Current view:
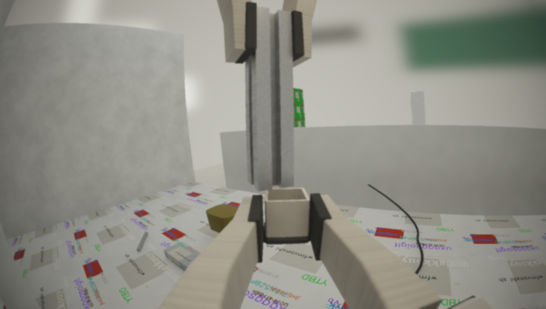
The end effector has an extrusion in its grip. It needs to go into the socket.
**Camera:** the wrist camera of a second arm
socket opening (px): (286,194)
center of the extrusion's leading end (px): (269,183)
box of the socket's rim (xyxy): [267, 188, 306, 200]
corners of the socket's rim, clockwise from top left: (268,189), (301,188), (306,199), (267,200)
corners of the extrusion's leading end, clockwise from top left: (247,181), (278,177), (293,186), (258,191)
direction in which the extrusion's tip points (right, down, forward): [0.02, 0.99, 0.16]
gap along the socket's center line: 5.8 mm
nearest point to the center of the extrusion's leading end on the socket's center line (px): (286,184)
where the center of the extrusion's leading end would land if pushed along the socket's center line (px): (270,193)
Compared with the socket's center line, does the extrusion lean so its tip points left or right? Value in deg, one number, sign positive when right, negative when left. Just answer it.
0
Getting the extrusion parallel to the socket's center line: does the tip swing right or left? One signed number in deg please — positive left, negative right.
0
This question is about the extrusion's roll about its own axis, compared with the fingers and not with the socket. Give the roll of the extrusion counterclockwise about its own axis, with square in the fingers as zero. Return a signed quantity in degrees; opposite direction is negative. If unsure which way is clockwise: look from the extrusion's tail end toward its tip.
0
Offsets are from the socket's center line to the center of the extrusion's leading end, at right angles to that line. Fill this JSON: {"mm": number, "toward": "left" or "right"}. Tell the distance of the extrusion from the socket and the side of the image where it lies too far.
{"mm": 9.1, "toward": "left"}
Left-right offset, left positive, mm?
9.1 mm
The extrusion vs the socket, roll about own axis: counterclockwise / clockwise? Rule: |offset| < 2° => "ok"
counterclockwise
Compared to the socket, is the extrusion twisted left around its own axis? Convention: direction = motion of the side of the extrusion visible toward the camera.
no
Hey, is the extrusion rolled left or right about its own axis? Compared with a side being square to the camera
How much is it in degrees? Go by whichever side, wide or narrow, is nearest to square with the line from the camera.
right, 21°
